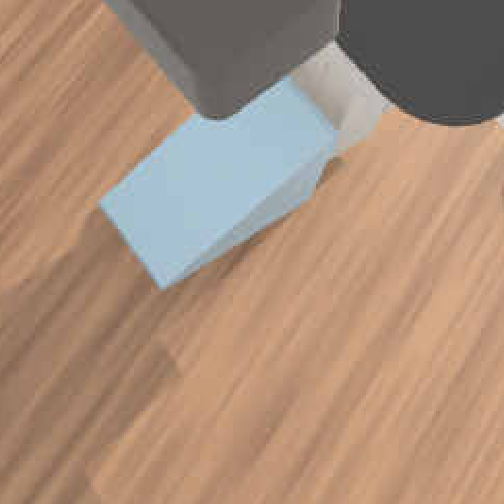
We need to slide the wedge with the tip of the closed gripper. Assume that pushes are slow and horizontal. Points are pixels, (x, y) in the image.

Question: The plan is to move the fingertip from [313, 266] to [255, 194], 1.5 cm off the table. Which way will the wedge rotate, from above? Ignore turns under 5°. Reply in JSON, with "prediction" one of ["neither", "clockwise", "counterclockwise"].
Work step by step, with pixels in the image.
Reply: In the image, it goes mostly up.
The center of mass is at [232, 168].
The push's line passes through the center of mass.
Pushing up, through the center of mass, slides it with almost no turn.
Answer: {"prediction": "neither"}
